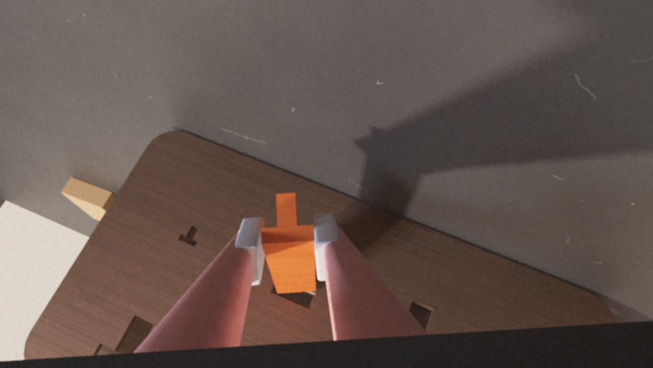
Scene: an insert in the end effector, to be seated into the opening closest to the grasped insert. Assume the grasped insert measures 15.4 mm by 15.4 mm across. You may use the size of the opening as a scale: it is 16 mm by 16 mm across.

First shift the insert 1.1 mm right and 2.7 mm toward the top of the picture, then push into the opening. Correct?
No. That move goes the wrong way. Turn the insert 27° clockwise, as seen from its rear end. Shift the insert 1.1 mm right and 2.7 mm toward the bottom of the picture. Then push it straight in.

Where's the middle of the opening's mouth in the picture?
[298, 280]

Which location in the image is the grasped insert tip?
[295, 273]

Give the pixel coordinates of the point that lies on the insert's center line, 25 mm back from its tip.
[292, 255]

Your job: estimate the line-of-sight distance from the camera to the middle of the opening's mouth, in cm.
21.0 cm

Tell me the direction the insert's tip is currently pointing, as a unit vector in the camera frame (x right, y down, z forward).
[0.03, 0.40, 0.91]

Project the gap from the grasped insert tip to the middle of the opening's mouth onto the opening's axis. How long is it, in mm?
Hard to tell from nearly end-on: roughly 0 to 16 mm. A side view would settle it.

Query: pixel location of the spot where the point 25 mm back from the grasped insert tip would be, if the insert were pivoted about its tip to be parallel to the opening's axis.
[294, 256]

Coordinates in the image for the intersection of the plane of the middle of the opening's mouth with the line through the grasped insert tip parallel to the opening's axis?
[295, 274]
